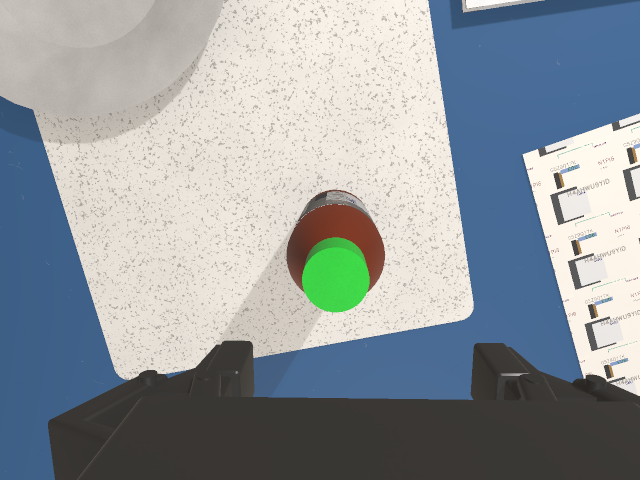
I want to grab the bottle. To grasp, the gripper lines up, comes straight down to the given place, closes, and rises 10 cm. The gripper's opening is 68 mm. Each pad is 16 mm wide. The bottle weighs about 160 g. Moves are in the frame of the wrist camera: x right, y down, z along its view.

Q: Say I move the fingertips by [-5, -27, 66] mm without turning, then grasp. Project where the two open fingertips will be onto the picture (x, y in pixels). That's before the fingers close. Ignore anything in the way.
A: [263, 269] and [412, 270]

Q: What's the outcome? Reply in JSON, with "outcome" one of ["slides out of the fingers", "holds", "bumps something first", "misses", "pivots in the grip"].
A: {"outcome": "holds"}
